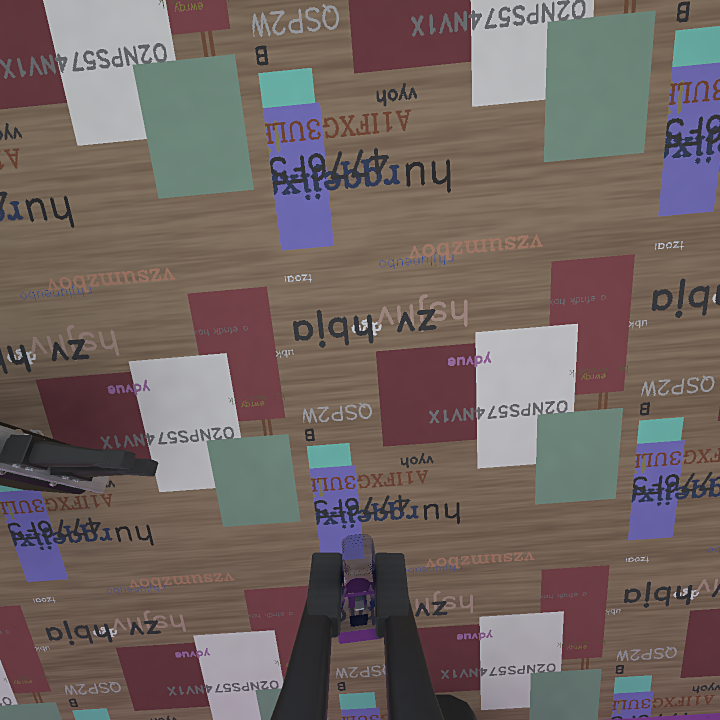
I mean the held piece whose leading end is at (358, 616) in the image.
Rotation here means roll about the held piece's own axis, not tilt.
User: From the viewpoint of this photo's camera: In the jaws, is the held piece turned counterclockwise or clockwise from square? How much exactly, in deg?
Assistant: counterclockwise, 7°

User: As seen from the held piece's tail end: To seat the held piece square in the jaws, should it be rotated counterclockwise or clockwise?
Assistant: clockwise

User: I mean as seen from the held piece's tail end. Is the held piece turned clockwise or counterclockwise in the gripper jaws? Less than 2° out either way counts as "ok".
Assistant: counterclockwise
